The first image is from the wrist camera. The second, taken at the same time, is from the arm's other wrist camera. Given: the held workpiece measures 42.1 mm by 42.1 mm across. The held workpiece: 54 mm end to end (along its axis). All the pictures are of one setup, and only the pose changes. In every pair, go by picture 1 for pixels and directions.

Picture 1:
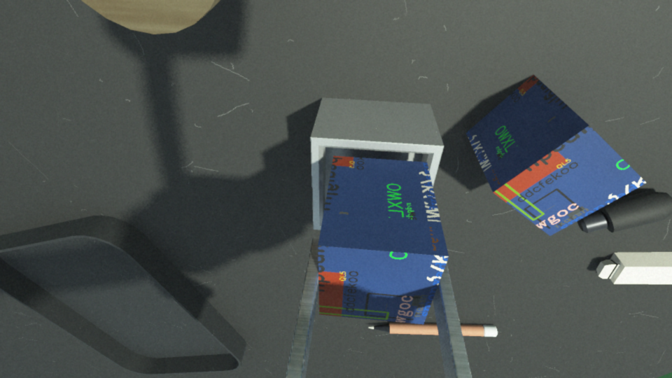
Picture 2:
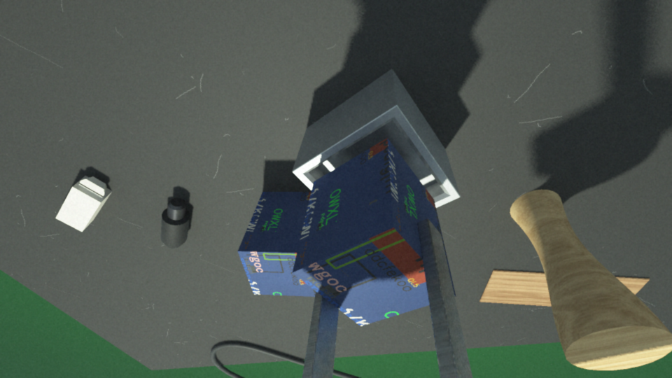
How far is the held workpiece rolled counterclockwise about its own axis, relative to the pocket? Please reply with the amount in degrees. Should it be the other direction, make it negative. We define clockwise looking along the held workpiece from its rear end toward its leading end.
0
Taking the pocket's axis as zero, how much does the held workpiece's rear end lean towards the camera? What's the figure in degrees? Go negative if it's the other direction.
0

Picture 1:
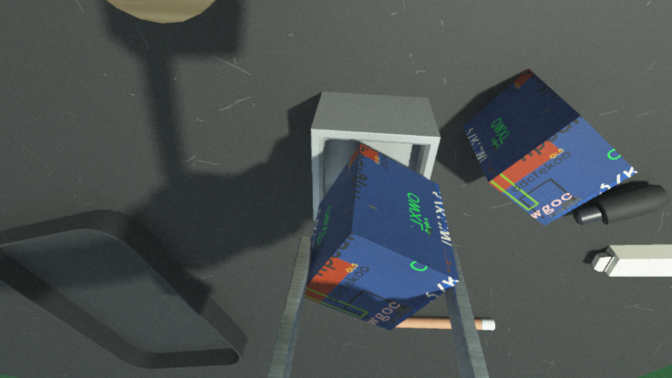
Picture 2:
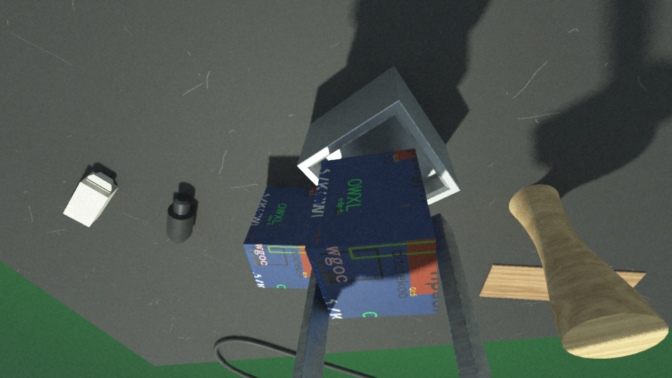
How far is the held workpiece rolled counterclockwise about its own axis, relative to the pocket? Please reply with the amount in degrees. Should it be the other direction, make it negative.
-26
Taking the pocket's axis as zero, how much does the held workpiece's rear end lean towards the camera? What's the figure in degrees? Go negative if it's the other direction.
0

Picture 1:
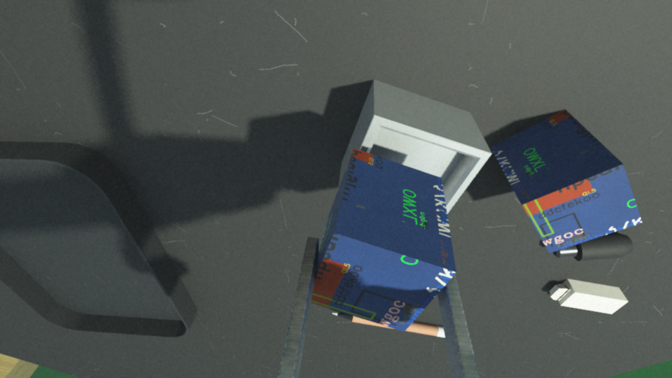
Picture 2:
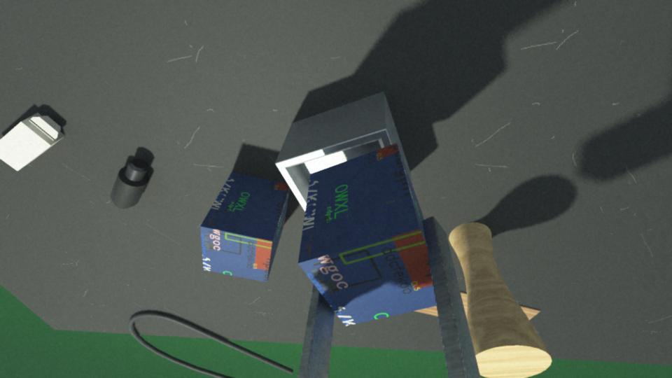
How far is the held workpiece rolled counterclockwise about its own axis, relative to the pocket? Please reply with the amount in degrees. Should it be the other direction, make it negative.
1
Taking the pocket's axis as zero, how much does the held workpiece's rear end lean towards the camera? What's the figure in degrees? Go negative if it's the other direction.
2

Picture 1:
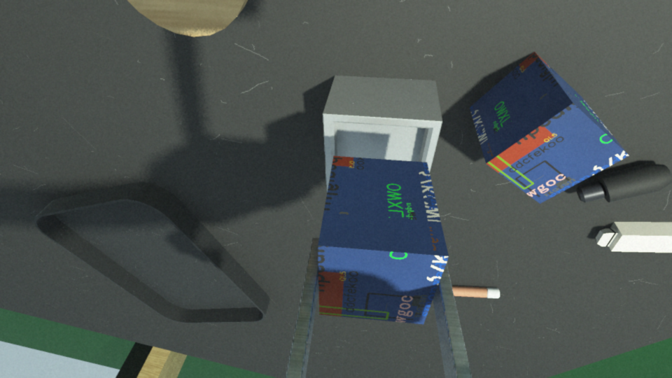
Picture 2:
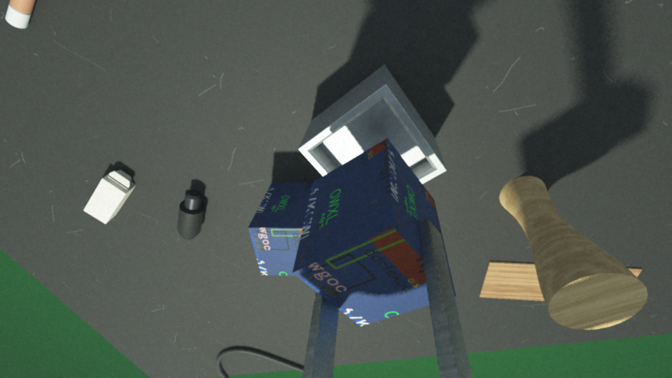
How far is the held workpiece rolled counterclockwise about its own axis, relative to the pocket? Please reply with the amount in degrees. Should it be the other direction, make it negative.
-1
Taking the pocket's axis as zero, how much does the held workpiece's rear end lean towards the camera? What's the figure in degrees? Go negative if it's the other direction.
5

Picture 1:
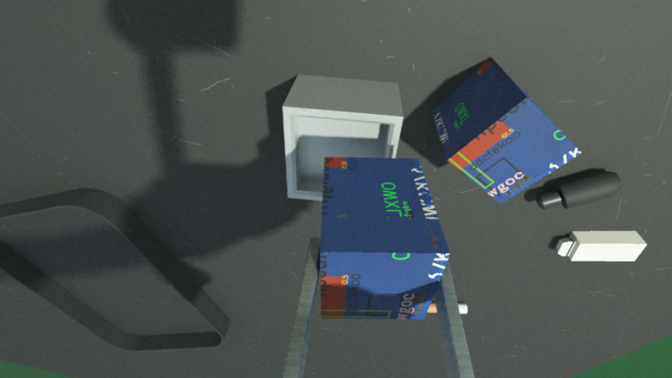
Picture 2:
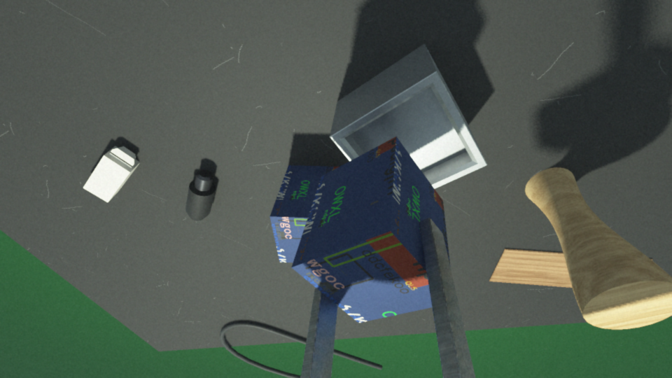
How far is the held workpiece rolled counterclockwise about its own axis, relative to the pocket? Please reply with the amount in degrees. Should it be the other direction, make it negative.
2
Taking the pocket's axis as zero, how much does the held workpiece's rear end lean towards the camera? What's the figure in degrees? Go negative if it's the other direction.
-1
